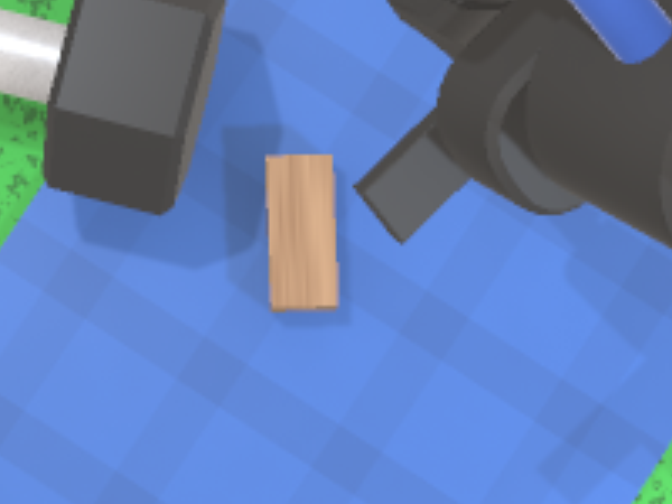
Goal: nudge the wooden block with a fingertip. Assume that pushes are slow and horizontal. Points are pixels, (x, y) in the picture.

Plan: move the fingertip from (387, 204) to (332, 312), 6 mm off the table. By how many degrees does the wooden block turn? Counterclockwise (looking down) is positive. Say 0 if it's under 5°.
-13
